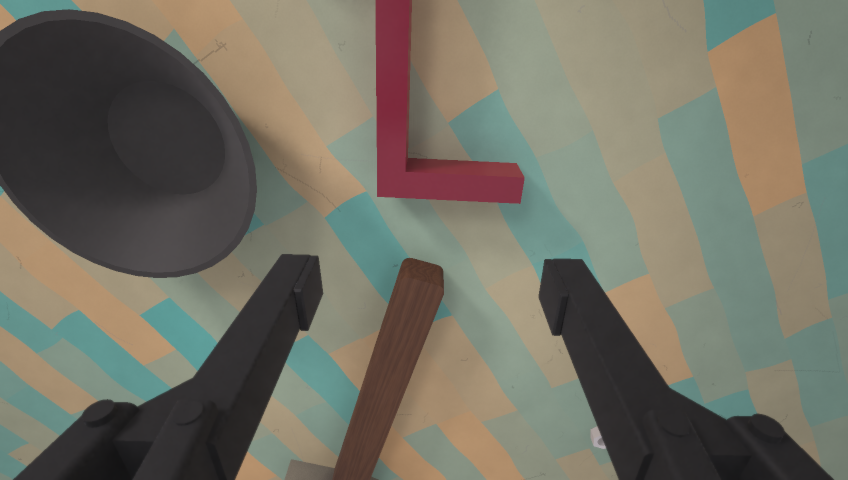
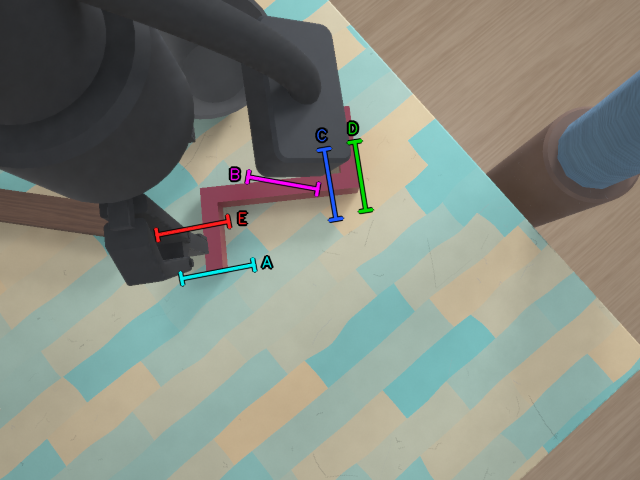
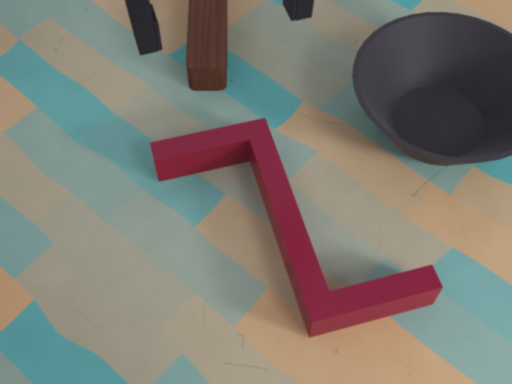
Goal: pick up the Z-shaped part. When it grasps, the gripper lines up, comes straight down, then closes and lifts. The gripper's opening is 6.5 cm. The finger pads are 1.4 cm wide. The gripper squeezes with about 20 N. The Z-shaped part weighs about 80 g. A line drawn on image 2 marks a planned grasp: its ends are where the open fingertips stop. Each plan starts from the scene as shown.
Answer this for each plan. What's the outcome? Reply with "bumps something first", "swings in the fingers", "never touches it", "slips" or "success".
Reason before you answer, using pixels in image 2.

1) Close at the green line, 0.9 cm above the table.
Open fingertips: (354, 141) and (365, 210)
Way in: a finger hits the Z-shaped part at (353, 136).
Answer: bumps something first

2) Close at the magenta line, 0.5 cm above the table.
Open fingertips: (248, 176) and (317, 189)
Way in: a finger hits the Z-shaped part at (319, 177).
Answer: bumps something first

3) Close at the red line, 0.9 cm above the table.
Open fingertips: (157, 235) and (228, 221)
Way in: a finger hits the hammer at (142, 227).
Answer: bumps something first
